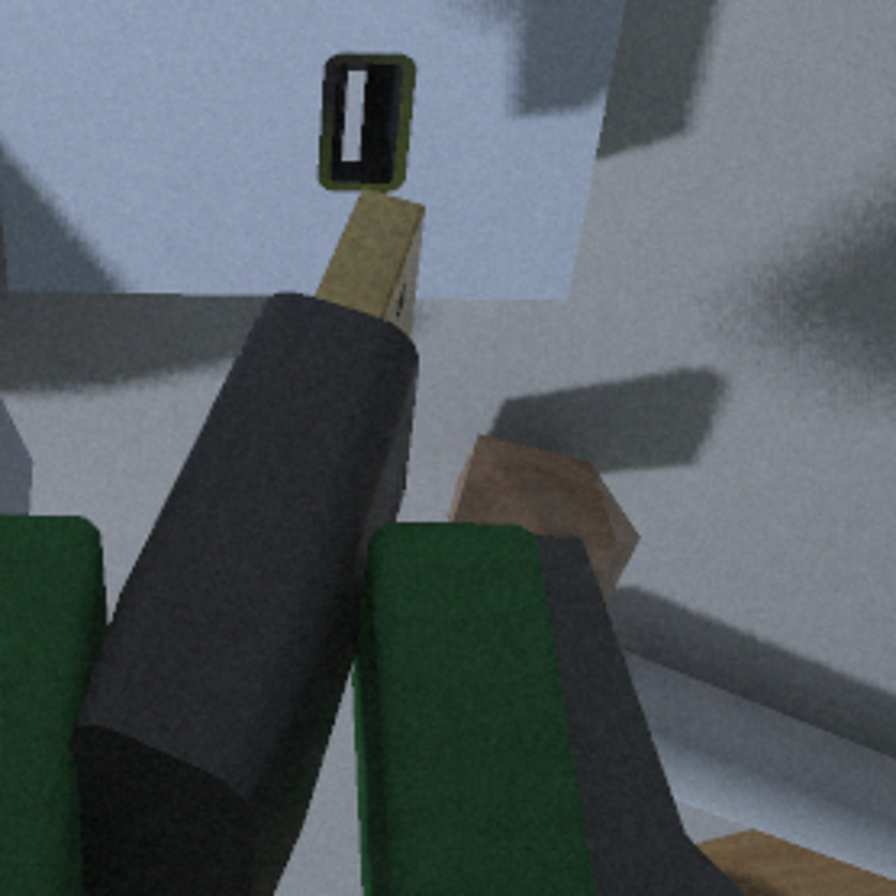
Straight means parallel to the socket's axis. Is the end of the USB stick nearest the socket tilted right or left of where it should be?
right
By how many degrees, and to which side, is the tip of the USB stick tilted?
19° to the right
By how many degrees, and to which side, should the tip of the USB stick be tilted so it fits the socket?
19° to the left
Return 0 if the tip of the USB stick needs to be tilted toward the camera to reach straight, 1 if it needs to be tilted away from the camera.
0
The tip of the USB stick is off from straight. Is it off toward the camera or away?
away
